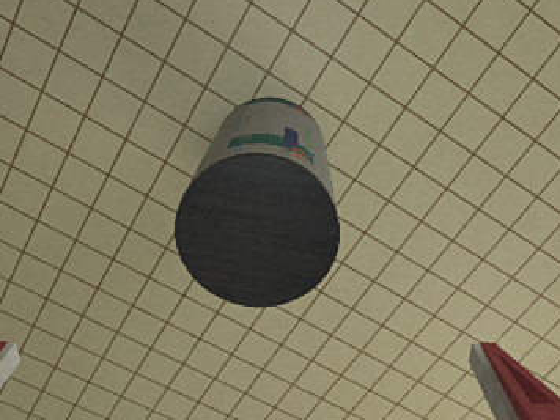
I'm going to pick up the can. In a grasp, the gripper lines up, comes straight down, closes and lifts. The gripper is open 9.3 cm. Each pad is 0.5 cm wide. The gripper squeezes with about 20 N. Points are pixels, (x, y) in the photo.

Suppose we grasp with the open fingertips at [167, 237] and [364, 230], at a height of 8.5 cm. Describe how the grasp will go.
It's held firmly, and lifts cleanly.
